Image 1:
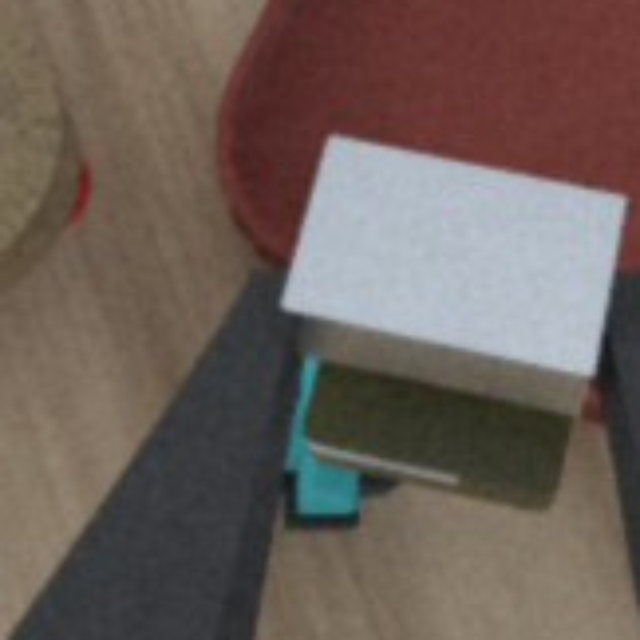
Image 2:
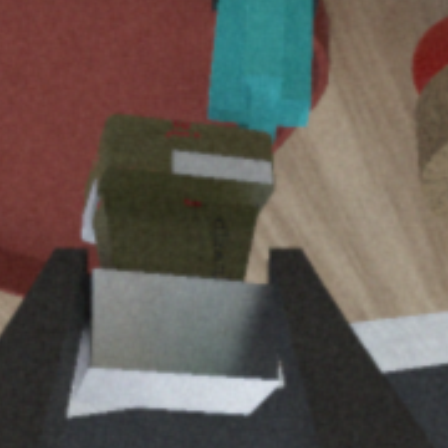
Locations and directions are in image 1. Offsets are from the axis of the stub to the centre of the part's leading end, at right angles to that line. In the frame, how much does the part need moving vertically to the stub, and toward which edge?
7.4 mm, toward the bottom edge

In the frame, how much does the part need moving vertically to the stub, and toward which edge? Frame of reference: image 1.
7.4 mm, toward the bottom edge

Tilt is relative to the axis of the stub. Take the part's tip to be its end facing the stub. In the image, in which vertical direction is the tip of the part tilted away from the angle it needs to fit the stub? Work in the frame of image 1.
Down

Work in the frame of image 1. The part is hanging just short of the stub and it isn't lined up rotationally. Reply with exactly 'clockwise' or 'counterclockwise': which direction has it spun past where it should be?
clockwise

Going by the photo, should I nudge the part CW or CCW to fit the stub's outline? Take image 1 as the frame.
Nudge it 13° CCW.

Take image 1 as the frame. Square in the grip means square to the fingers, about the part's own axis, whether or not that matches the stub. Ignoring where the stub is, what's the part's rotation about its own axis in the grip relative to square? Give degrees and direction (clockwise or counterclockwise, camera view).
13° clockwise

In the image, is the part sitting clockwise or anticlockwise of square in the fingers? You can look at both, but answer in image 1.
clockwise

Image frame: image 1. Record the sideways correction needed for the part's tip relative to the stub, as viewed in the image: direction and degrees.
Left, 5°

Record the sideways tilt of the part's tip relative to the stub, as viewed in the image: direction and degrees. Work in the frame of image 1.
Right, 5°

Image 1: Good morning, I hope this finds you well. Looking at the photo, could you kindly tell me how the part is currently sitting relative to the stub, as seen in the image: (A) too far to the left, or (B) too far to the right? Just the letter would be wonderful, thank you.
B

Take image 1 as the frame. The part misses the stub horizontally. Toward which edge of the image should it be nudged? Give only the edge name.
left
